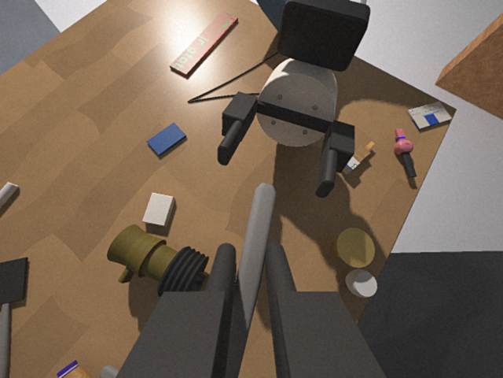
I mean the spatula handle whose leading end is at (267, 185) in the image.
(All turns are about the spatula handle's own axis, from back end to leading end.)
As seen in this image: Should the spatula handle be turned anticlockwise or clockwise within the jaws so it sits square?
Anticlockwise
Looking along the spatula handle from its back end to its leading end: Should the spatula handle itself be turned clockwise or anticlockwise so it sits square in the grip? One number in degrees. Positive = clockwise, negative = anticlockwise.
-15
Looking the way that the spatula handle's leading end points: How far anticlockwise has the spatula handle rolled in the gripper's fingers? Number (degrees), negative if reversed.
-15
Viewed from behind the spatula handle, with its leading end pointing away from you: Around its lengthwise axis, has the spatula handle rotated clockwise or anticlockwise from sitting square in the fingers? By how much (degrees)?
Clockwise, 15 degrees
